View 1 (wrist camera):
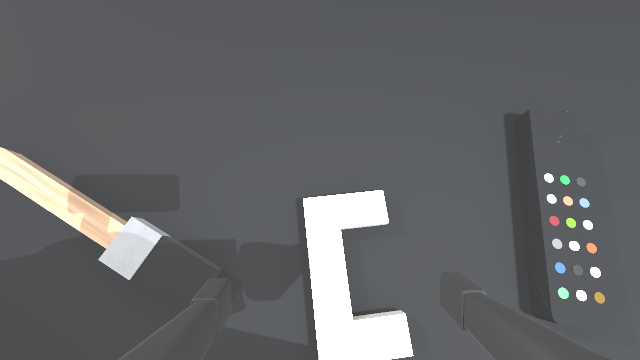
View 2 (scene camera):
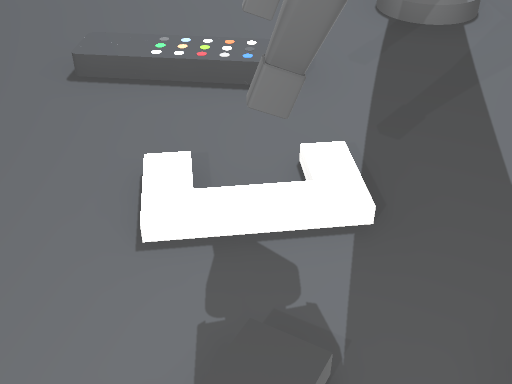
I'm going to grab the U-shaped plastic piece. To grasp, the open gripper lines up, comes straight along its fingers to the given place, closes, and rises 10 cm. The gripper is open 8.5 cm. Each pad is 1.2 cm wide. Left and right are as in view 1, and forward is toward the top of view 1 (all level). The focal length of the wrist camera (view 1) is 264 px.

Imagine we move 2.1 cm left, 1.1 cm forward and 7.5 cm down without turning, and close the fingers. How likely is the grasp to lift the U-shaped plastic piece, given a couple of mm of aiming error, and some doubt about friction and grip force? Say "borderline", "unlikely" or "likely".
borderline
